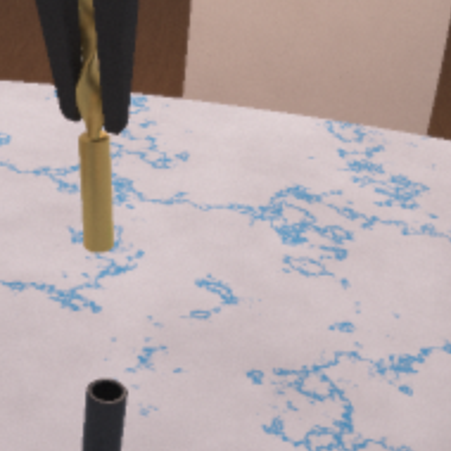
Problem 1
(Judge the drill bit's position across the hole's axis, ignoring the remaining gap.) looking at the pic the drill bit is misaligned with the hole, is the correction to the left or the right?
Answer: to the right
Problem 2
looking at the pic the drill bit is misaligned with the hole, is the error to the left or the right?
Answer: to the left
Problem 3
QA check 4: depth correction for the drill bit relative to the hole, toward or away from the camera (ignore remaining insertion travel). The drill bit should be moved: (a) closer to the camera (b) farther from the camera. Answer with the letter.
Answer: a
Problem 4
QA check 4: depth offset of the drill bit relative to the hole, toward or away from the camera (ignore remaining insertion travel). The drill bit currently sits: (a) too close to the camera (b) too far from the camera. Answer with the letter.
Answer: b
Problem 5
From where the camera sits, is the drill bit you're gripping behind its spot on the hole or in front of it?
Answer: Behind
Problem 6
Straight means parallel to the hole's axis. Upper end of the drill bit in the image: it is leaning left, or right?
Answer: left
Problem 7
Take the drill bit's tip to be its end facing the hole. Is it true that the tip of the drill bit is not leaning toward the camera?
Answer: No
